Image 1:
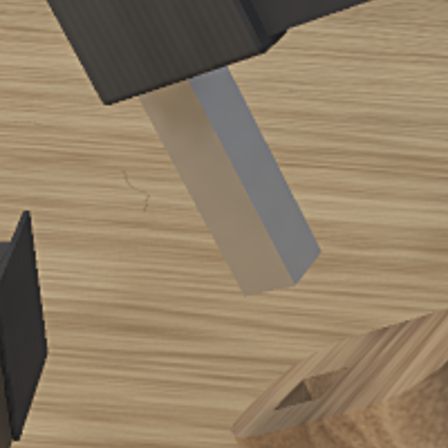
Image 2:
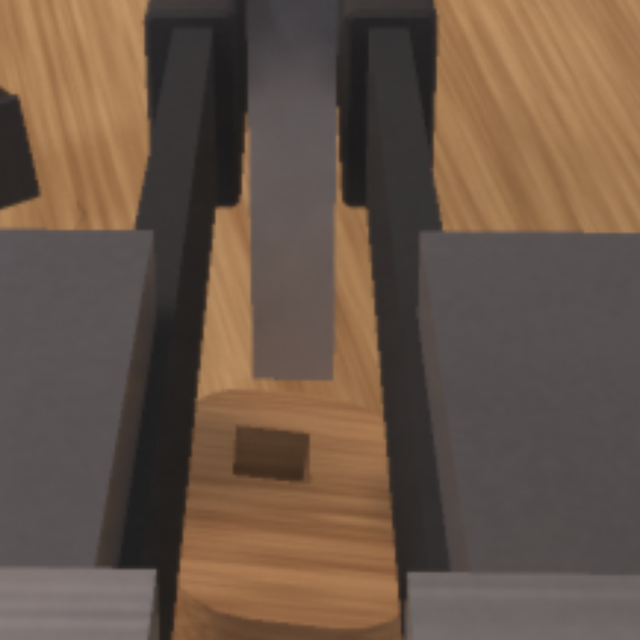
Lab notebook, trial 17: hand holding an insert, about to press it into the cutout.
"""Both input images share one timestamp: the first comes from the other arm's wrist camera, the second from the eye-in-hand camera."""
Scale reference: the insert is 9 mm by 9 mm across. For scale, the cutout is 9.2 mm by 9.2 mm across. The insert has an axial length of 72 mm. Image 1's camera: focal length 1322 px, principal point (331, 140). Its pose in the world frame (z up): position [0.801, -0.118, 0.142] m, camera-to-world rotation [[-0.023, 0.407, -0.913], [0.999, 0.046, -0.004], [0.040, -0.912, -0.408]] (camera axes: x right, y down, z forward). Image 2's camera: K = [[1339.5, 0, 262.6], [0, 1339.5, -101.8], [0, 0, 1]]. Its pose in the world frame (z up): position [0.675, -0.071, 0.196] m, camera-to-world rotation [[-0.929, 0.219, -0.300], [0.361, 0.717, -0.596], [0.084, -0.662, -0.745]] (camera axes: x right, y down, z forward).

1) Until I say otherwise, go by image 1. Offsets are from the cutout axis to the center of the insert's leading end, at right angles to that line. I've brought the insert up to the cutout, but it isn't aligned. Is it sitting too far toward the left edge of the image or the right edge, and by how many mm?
The right edge, 4.1 mm
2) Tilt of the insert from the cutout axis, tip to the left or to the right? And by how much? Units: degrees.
0°
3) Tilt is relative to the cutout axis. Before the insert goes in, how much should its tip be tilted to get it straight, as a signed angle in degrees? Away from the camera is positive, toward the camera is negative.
-9°
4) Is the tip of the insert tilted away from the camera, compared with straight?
Yes
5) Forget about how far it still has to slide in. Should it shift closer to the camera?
No
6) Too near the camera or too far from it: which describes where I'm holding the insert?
Too near the camera.
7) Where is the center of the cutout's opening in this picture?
(311, 388)
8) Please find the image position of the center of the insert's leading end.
(283, 274)
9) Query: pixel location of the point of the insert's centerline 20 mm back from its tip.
(220, 153)
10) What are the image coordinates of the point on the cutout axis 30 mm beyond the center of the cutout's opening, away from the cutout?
(216, 207)
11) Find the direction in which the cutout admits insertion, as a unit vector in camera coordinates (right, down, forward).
[0.45, 0.88, 0.12]
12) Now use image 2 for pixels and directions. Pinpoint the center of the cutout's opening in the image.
(272, 453)
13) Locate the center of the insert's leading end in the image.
(293, 352)
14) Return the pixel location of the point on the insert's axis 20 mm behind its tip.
(292, 203)
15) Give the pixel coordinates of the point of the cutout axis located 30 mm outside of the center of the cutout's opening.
(302, 232)
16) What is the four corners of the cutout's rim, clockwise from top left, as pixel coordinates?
(236, 425), (309, 433), (310, 483), (232, 475)
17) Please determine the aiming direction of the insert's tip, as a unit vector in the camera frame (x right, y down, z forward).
[0.01, 0.94, 0.35]
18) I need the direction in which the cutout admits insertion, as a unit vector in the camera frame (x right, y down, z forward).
[-0.11, 0.96, 0.26]
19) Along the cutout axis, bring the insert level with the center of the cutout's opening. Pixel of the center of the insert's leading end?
(275, 481)
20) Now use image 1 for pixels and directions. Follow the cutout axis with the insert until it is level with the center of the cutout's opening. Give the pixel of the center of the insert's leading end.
(338, 379)
